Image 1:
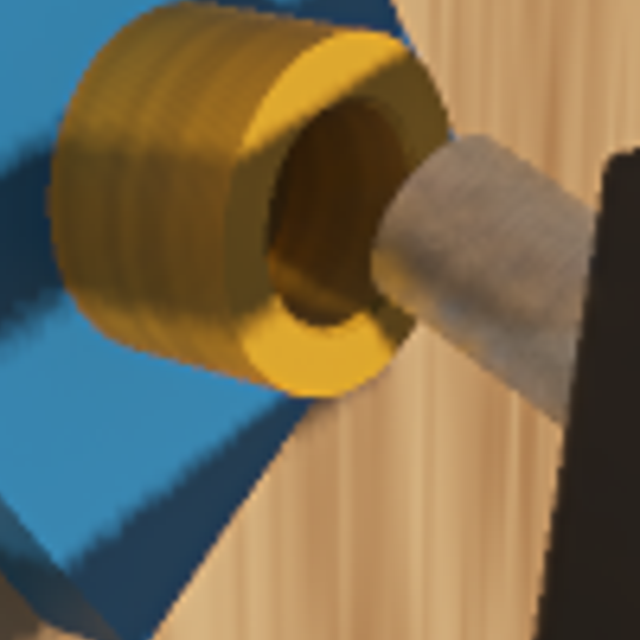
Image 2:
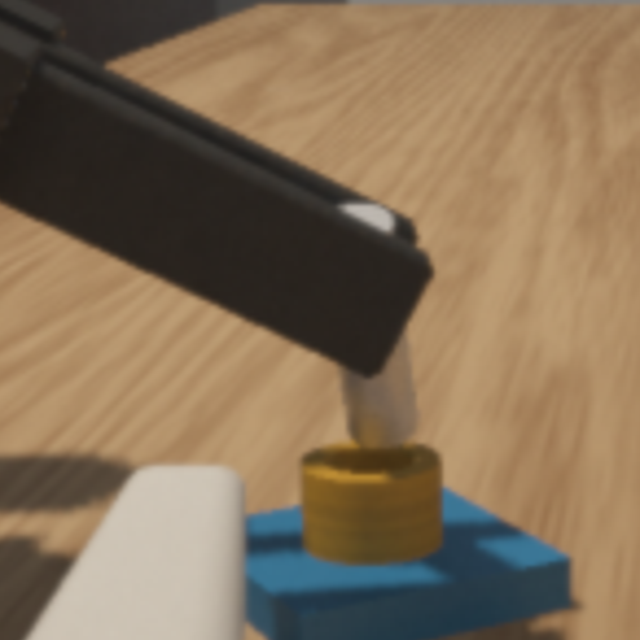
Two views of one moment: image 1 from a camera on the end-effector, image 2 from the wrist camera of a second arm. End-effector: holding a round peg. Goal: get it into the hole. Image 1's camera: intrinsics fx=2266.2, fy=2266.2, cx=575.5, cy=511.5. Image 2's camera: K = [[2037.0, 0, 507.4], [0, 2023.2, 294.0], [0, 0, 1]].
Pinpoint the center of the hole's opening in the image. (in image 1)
[346, 217]
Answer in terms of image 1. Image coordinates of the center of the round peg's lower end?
[438, 216]
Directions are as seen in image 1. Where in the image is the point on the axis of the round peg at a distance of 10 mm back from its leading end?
[568, 311]
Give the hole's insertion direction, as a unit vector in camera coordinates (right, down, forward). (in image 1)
[-0.83, -0.24, 0.50]
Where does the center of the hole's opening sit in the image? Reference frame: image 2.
[370, 459]
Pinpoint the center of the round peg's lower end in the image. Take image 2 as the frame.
[383, 426]
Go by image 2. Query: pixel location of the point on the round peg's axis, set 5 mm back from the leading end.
[379, 399]
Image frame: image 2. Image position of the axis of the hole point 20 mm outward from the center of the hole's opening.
[366, 330]
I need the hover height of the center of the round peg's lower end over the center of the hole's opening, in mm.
5.1 mm
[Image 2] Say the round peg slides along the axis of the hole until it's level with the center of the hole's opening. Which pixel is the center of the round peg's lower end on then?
[384, 458]
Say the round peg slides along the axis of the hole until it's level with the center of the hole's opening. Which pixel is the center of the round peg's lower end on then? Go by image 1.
[367, 200]
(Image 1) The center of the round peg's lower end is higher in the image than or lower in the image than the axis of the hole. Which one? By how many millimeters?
Higher, 1.2 mm
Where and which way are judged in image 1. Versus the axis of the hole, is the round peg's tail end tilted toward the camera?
No
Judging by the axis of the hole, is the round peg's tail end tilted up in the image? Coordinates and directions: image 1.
No
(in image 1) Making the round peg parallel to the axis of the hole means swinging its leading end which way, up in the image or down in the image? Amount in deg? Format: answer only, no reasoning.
Down, 20.9 degrees
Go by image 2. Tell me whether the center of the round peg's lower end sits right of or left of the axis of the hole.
Right
